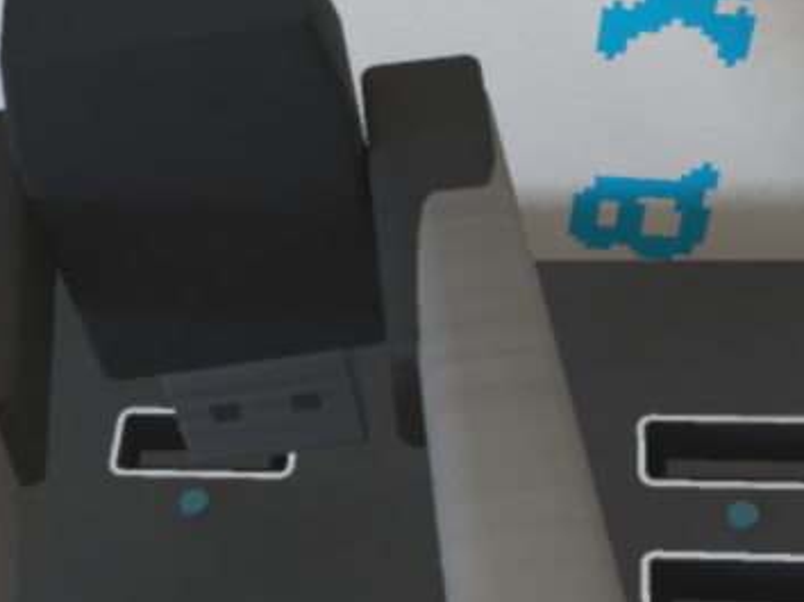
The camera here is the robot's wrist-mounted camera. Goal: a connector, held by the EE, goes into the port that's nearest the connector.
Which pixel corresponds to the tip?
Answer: (280, 429)

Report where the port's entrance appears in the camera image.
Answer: (204, 442)

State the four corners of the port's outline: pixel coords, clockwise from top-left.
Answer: (125, 413), (293, 415), (286, 473), (114, 469)

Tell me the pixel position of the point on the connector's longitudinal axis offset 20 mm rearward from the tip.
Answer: (222, 237)

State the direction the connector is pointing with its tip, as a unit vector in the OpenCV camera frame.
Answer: [0.19, 0.65, 0.73]

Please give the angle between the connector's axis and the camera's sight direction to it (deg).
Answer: 37.0

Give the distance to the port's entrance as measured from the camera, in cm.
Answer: 13.7 cm

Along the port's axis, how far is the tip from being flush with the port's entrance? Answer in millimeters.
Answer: 7 mm

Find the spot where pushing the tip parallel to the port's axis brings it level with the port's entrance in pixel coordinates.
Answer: (291, 487)

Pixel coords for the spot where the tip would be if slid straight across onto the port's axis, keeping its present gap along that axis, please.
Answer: (190, 385)

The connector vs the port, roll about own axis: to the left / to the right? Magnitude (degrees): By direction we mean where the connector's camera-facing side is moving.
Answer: 8.3 degrees right

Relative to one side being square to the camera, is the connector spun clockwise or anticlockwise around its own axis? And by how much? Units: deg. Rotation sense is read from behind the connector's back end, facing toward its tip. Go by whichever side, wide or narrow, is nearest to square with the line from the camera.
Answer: 11.0 degrees clockwise

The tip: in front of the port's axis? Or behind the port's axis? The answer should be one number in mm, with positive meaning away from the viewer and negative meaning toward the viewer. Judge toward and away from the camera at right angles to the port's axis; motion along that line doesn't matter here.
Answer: -6

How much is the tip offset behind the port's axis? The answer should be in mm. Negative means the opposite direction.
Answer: -6

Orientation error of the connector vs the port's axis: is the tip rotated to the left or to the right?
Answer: Right

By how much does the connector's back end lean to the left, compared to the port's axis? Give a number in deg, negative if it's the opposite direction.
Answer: 3.2

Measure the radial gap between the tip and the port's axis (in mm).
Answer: 8
